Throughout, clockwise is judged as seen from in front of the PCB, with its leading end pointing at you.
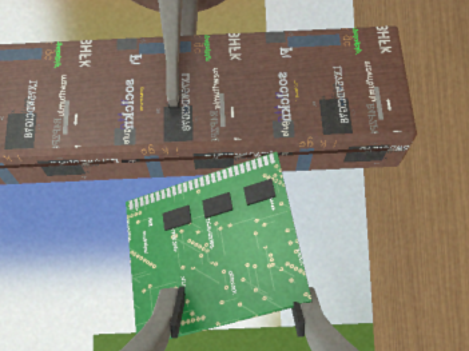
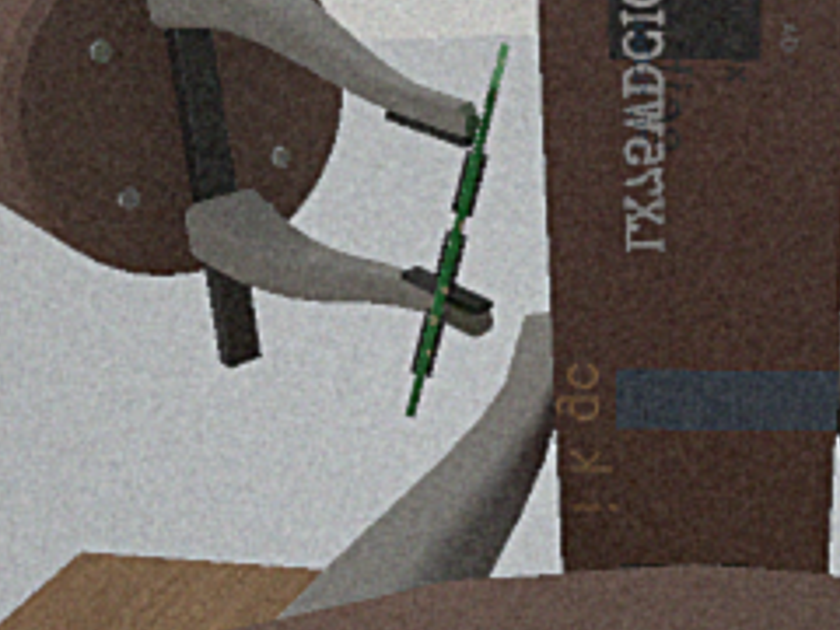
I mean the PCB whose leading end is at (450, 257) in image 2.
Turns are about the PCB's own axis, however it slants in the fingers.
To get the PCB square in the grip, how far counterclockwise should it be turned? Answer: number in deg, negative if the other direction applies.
+17
